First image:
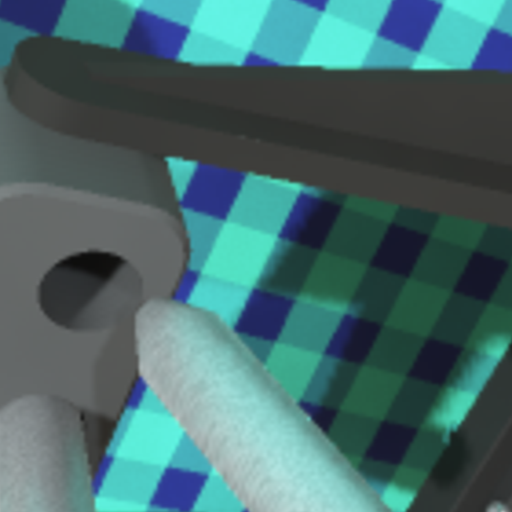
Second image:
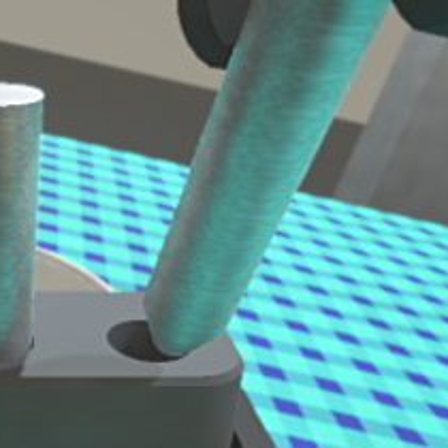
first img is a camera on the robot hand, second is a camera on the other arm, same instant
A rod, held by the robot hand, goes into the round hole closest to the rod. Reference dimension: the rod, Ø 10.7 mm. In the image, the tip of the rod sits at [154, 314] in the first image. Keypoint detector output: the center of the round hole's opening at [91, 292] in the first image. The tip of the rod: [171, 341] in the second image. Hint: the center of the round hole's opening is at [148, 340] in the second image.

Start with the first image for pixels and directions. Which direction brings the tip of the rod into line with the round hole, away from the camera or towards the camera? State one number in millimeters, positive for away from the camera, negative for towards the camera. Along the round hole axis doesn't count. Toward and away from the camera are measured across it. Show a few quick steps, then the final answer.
The first image: tip at [154, 314], round hole at [91, 292]
The second image: tip at [171, 341], round hole at [148, 340]
Let g be the gap along the axis, d the offset away from the first image's camera, and s the offset to the right in the first image
s ≈ 6.2 mm
In the first image it looks 3.7 mm out along the axis: 0.63 g + 0.77 d - 0.02 s = 3.7
In the second image it looks 0.3 mm out along the axis: 0.87 g - 0.34 d - 0.36 s = 0.3
Solving: g = 3.7 mm, d = 2.0 mm
So: -2.0
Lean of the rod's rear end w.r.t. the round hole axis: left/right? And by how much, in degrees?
Right, 20 degrees
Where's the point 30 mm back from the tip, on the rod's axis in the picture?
[302, 491]
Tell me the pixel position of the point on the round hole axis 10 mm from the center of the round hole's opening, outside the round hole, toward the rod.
[102, 351]
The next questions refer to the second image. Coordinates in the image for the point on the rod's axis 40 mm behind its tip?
[289, 70]
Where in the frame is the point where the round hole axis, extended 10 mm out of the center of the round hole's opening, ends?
[156, 275]
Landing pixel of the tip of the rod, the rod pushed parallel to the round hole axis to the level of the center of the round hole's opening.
[168, 365]
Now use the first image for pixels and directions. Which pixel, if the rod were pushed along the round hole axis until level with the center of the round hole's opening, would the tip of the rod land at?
[149, 294]
